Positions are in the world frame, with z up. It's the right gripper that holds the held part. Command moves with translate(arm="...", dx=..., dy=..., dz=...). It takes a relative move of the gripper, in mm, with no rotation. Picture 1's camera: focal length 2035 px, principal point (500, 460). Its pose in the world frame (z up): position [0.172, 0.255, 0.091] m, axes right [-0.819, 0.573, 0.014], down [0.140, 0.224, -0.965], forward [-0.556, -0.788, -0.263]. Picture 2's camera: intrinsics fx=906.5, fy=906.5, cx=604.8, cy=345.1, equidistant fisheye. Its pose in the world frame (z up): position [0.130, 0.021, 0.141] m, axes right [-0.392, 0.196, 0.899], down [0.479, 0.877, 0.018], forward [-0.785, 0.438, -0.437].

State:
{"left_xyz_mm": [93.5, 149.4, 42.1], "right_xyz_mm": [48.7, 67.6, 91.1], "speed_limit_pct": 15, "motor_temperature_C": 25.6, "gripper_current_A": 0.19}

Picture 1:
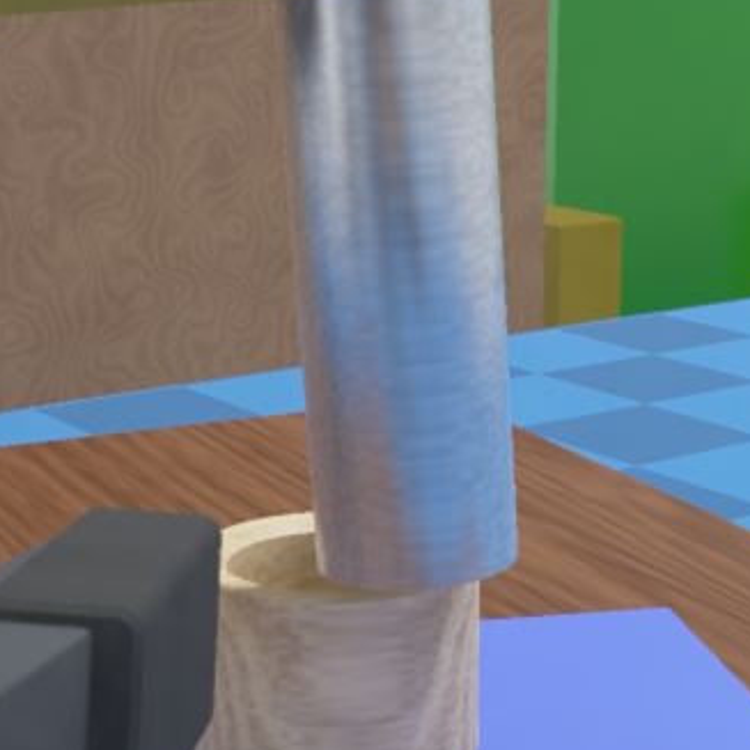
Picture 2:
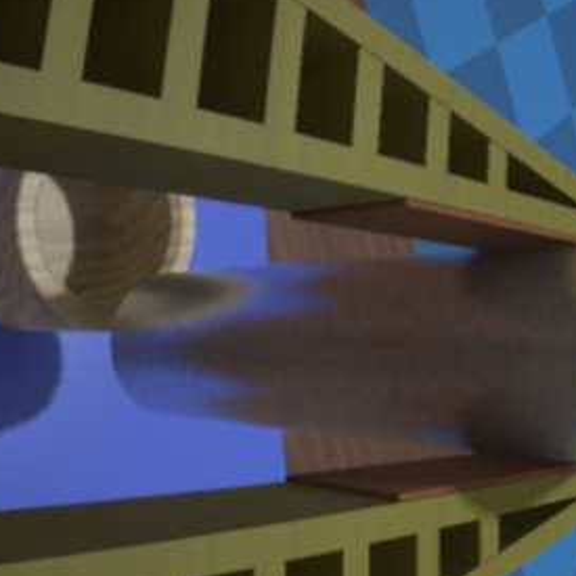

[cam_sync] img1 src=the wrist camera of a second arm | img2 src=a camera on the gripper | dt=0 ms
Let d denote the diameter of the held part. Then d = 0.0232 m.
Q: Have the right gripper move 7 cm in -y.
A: translate(arm="right", dx=0.0, dy=-70.0, dz=0.0)
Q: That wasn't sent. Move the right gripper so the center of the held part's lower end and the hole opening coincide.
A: translate(arm="right", dx=-1.7, dy=-21.7, dz=-5.6)
